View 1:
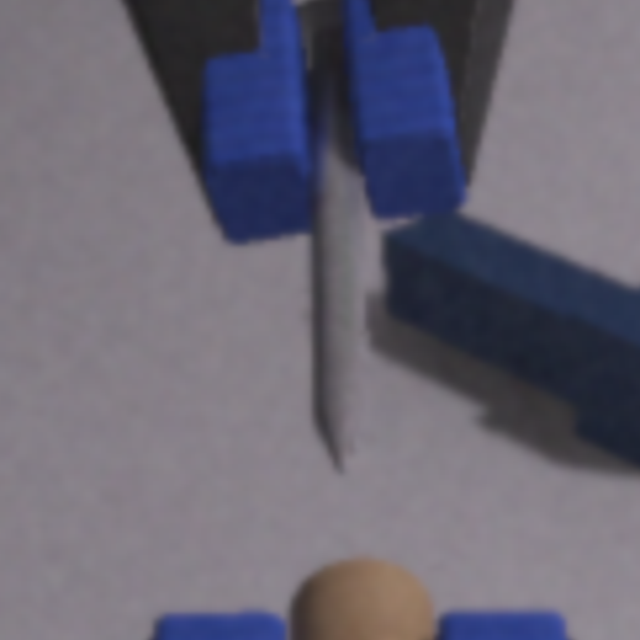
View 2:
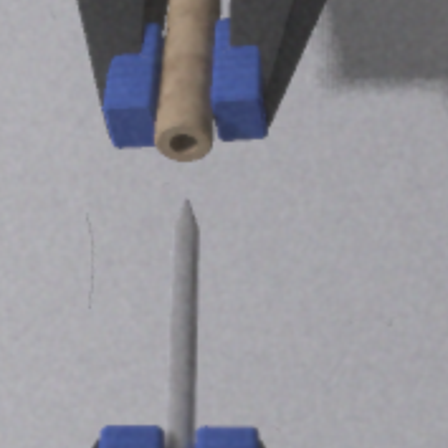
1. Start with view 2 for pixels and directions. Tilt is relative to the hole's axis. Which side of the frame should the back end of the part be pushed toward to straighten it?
Left

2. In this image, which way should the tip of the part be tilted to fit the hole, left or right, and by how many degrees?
Right, 2 degrees

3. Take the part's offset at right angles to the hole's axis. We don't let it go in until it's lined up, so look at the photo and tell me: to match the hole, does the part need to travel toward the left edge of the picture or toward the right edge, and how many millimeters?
Toward the left edge, 1 mm

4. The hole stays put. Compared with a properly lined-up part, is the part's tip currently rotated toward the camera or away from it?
The tip is rotated 3° toward the camera.

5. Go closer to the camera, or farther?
Farther.
